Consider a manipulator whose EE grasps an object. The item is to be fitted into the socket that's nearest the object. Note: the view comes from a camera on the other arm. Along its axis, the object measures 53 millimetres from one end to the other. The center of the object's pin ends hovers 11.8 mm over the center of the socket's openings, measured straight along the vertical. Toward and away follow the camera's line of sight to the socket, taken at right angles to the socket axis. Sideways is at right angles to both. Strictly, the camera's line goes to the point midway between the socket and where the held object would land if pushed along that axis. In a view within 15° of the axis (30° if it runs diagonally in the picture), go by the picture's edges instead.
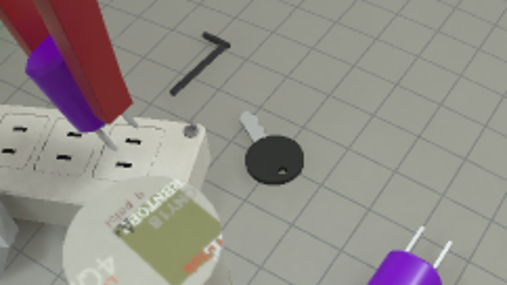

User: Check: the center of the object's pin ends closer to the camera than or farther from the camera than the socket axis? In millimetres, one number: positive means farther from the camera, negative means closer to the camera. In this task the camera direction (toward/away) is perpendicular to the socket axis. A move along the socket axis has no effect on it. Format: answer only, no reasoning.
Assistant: -1.2
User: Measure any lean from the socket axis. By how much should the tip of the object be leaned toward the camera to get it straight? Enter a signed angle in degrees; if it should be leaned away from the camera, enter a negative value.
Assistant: -11°
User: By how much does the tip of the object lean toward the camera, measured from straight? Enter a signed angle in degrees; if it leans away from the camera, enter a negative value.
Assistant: 11°
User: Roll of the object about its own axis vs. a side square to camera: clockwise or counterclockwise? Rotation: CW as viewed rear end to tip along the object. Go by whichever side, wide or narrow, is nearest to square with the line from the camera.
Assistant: counterclockwise
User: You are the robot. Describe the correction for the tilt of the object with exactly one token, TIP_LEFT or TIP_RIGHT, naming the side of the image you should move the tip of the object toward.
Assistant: TIP_LEFT
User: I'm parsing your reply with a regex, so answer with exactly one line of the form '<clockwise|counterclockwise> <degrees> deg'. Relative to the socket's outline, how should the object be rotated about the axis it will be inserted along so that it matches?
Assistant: counterclockwise 29 deg
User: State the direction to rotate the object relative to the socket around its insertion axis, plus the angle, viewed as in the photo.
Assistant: counterclockwise, 29°
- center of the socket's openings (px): (128, 152)
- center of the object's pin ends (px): (124, 137)
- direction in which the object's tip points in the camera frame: [0.35, 0.44, 0.83]
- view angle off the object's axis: 54°
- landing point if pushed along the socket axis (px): (130, 154)
